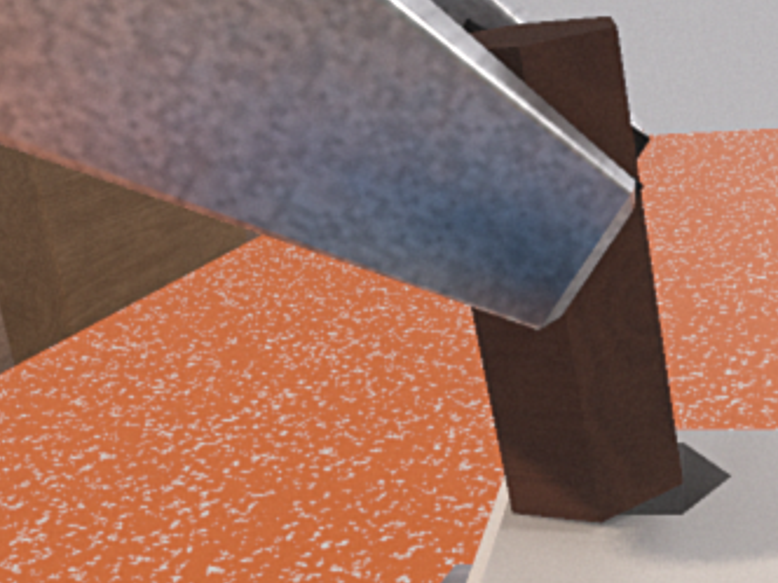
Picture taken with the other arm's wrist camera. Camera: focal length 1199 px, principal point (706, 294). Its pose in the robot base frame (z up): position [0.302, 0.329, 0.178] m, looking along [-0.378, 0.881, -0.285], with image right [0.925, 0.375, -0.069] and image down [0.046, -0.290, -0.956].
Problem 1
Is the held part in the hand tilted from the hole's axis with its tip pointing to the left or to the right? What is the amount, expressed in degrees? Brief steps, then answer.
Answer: Tip at (595, 475)
30 mm back along its center line: (552, 221)
If it were straight, that would be at (589, 215)
The difference has a component of 37.2 px to the left
At about 9.57 px/mm, that's 37.2 / 9.57 = 3.9 mm
Its tail end leans asin(3.9 / 30) = 7° that way, so its tip points to the right
Answer: 7° right
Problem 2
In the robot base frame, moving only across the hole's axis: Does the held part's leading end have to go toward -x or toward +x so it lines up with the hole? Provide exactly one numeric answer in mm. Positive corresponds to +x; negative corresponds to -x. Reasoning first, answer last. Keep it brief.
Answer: Move to the right ≈ 4.4 mm, along [0.89, 0.45, -0.07]
Move away from the viewer ≈ 3.0 mm, along [-0.45, 0.89, 0.00]
x: 4.4 × 0.89 + 3.0 × -0.45 = 2.6 mm
Answer: 2.6
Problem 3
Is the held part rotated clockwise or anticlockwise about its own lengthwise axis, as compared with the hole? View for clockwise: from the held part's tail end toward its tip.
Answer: clockwise
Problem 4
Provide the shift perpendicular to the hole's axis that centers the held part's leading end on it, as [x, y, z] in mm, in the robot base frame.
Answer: [2.5, 4.6, -0.3]
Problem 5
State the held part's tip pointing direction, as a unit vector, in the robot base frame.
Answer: [0.03, 0.06, -1.00]
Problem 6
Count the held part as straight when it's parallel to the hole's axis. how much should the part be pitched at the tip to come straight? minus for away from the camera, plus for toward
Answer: +2°
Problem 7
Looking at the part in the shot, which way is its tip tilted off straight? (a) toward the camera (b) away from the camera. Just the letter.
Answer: b
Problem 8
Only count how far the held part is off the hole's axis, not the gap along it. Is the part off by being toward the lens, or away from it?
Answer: Toward the lens, 3.0 mm.
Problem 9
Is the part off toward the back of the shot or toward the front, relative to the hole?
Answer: Toward the front
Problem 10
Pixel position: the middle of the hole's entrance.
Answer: (634, 476)
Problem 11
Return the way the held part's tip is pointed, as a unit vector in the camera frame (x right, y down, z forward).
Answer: [0.12, 0.94, 0.33]
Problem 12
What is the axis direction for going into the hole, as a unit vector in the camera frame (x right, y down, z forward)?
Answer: [0.00, 0.96, 0.28]
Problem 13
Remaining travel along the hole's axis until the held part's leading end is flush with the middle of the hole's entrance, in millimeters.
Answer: 1.6 mm
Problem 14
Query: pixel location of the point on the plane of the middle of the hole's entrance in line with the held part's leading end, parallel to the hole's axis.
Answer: (596, 488)
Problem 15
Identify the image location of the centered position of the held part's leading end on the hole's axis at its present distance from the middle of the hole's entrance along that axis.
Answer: (634, 463)
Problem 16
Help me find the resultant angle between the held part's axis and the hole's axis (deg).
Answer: 8
